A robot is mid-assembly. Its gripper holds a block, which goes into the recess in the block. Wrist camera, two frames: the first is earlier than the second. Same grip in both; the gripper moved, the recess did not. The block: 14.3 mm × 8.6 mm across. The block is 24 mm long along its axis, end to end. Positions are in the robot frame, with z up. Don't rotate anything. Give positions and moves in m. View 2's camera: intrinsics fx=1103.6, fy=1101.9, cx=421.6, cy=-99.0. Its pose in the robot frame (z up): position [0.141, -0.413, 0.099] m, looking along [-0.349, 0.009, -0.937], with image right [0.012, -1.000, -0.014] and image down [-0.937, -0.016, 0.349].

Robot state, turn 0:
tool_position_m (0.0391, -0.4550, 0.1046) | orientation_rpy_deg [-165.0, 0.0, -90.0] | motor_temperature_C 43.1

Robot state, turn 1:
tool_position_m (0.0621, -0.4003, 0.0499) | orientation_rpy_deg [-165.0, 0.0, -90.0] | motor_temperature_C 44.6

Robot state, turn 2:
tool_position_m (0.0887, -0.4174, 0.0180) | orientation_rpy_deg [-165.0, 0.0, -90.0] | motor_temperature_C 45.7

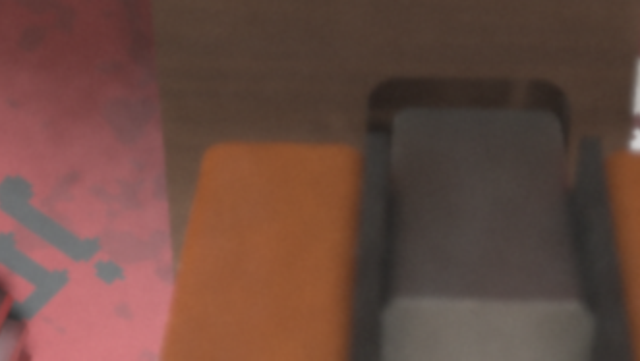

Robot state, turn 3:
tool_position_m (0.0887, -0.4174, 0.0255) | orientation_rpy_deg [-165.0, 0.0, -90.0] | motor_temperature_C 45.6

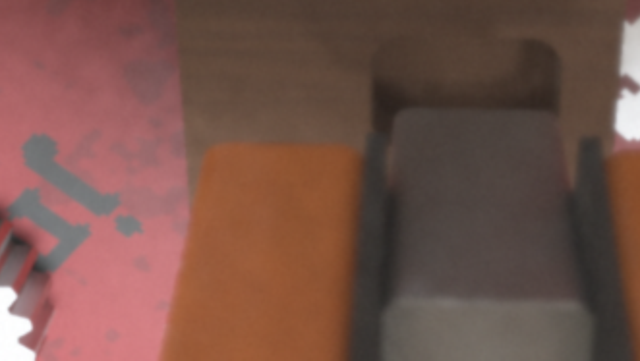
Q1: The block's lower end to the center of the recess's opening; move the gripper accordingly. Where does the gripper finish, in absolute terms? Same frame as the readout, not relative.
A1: (0.0898, -0.4166, 0.0178)

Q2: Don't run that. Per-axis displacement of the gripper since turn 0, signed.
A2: (0.0496, 0.0376, -0.0791)

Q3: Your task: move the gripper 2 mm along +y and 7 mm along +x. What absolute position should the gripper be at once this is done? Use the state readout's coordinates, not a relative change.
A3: (0.0957, -0.4154, 0.0255)
